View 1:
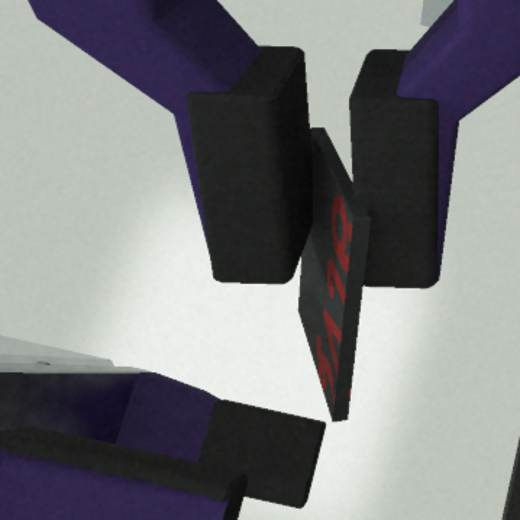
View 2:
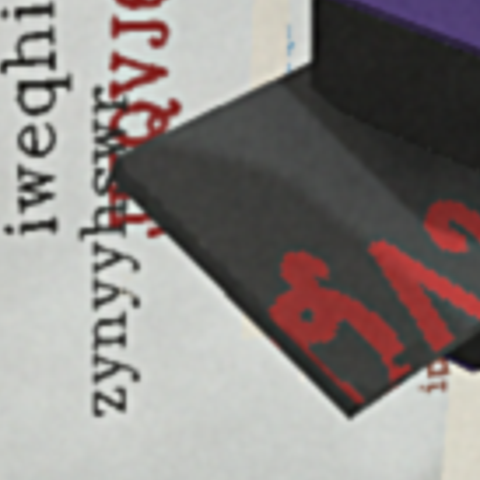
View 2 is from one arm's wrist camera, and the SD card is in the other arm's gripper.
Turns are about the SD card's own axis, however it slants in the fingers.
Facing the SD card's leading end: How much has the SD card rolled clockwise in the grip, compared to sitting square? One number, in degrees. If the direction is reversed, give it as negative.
+22.1

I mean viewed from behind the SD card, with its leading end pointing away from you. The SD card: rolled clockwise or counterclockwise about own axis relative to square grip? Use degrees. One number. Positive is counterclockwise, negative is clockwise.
+22.1

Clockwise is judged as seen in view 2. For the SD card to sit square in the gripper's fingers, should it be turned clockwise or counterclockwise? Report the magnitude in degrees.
22.1° counterclockwise

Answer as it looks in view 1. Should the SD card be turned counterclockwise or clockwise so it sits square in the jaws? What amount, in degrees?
22.1° clockwise

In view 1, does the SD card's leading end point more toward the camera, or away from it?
Away
